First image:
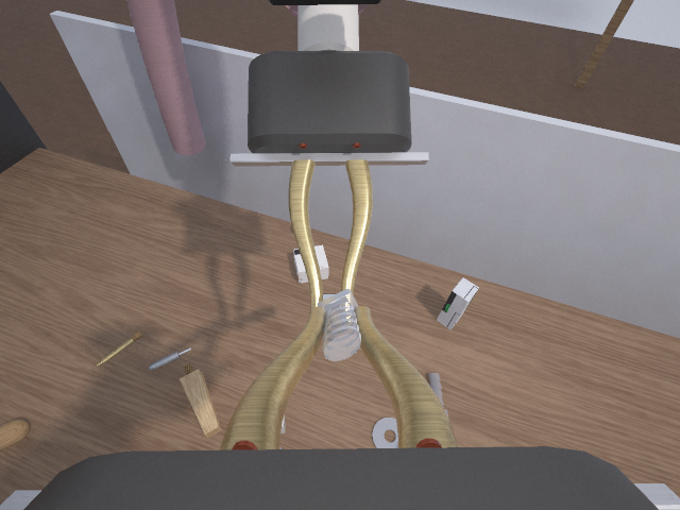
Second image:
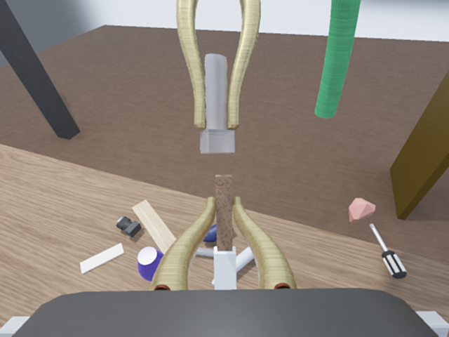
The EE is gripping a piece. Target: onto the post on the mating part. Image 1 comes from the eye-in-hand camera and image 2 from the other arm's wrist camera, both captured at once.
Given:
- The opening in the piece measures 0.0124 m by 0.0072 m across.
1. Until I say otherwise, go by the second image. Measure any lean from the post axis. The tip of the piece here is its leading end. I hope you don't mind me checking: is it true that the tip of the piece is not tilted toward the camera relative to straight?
No
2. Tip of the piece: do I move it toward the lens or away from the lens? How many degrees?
Away from the lens, 8°
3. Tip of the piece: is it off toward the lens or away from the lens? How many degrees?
Toward the lens, 8°
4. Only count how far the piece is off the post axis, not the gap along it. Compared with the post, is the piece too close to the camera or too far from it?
Too close
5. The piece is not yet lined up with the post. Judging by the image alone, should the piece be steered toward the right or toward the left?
Toward the right
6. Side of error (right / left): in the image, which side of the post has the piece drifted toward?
Left
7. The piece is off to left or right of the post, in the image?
Left
